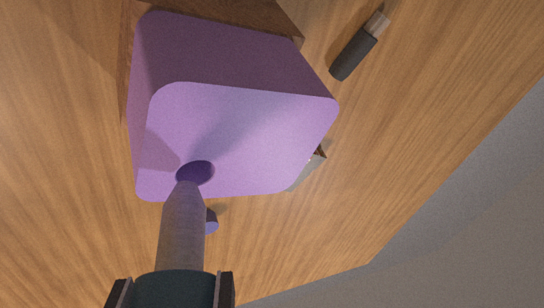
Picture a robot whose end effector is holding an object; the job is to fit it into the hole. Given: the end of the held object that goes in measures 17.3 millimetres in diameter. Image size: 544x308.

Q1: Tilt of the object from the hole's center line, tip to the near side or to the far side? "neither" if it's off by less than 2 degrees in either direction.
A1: near side
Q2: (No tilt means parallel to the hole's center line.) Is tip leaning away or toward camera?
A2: toward
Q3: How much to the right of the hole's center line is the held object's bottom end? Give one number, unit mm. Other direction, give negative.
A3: -5
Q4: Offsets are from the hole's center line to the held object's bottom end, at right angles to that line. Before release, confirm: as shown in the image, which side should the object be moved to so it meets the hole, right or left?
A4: Right
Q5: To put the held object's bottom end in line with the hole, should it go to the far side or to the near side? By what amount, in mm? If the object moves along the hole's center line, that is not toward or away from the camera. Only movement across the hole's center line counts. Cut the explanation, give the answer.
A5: far side, 2 mm
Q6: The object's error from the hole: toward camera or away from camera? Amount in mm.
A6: Toward camera, 2 mm.
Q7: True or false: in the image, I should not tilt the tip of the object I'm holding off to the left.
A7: False
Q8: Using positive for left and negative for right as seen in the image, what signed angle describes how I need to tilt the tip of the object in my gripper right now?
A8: 15.9°
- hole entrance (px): (196, 174)
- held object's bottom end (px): (186, 185)
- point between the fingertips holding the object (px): (177, 284)
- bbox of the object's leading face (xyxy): [175, 180, 197, 190]
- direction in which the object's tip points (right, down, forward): [-0.07, -0.82, 0.56]
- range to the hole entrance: 14.8 cm
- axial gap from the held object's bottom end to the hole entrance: 7 mm
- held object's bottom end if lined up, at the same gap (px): (199, 185)
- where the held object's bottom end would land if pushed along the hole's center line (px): (183, 173)
